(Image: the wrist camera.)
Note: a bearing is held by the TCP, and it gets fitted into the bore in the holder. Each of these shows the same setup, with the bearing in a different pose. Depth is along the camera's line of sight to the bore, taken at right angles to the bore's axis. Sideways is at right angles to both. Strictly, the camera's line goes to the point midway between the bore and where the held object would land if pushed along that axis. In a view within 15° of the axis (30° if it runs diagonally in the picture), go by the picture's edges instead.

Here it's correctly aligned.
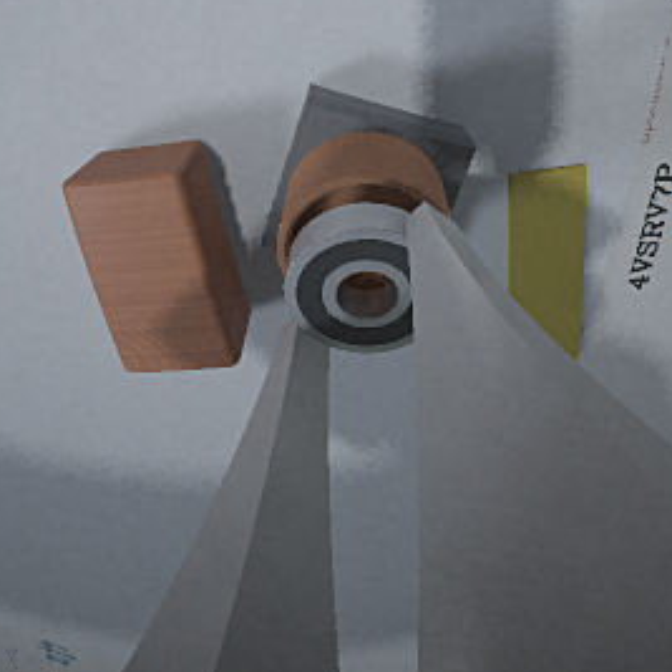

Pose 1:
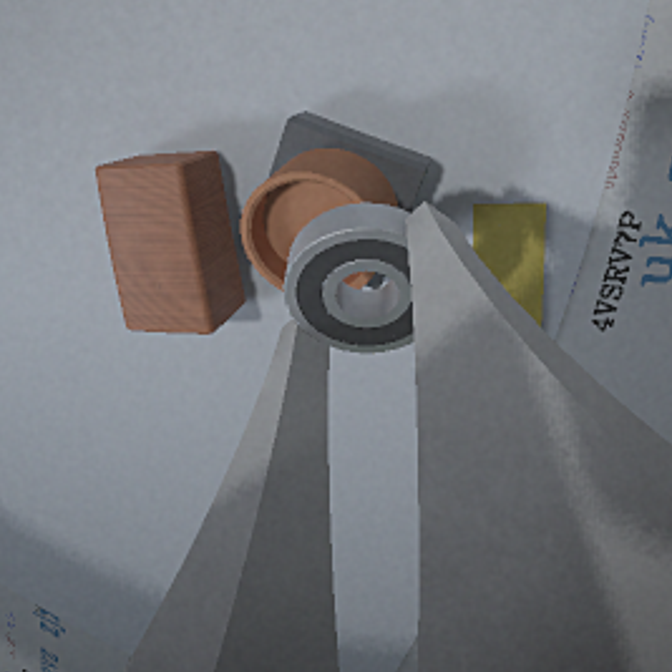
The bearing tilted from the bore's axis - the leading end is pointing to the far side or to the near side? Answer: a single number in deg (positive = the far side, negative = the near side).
-1
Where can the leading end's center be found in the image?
[366, 267]
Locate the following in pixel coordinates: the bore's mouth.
[308, 239]
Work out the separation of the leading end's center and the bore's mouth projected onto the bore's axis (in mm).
32.4

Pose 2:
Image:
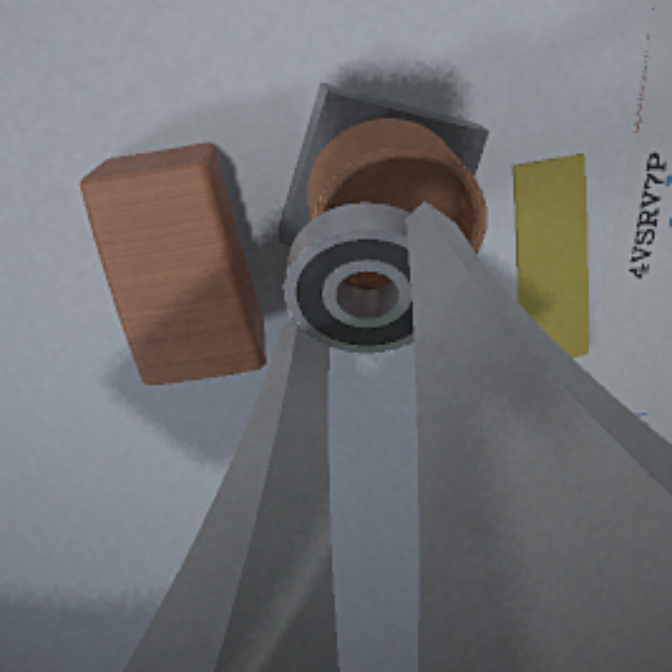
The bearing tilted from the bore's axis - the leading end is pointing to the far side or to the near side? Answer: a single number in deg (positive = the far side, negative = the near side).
-5
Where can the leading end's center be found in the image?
[366, 267]
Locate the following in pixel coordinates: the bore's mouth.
[401, 227]
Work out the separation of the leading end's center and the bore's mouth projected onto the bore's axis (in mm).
7.8

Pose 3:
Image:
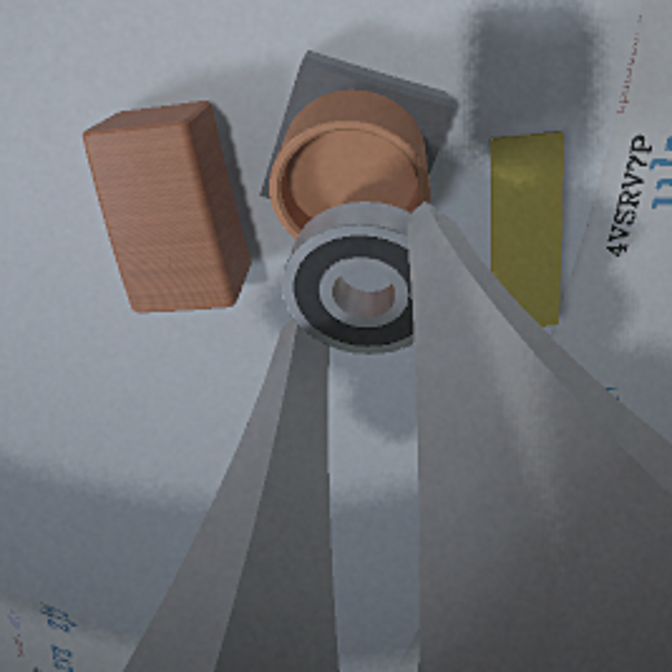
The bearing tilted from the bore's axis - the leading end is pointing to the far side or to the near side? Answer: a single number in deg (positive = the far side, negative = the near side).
+1
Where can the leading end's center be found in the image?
[368, 268]
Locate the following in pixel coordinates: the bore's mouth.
[349, 194]
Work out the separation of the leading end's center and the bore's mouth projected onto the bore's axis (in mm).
25.5

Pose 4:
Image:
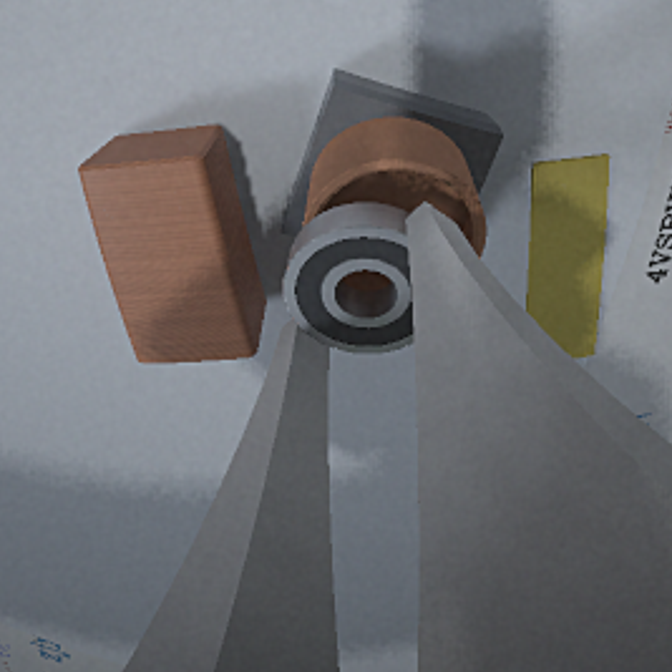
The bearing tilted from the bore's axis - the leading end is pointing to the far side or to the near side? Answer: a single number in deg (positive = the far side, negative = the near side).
+2
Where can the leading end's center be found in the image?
[367, 268]
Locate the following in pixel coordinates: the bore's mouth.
[395, 239]
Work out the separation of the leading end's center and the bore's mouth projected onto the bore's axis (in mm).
3.8

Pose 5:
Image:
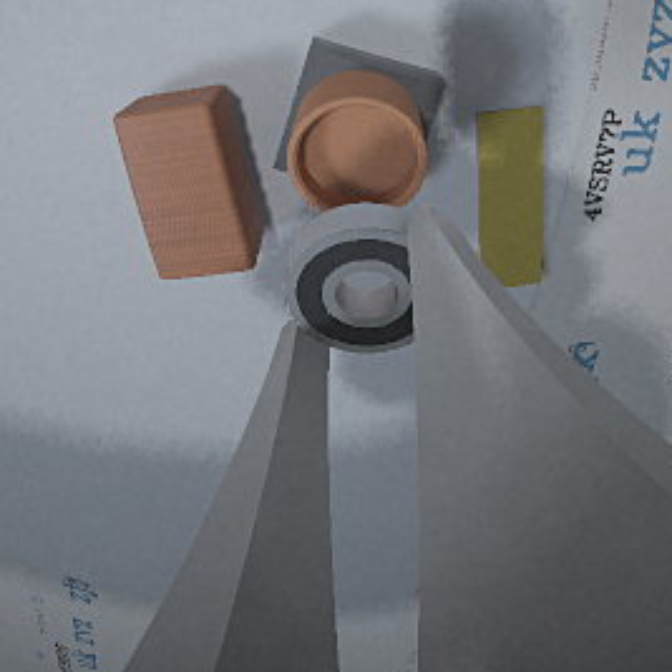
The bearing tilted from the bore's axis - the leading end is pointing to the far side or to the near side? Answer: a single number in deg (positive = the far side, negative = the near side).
0
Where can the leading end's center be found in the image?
[366, 267]
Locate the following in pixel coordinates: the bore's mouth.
[357, 162]
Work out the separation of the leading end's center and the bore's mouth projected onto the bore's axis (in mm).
49.4
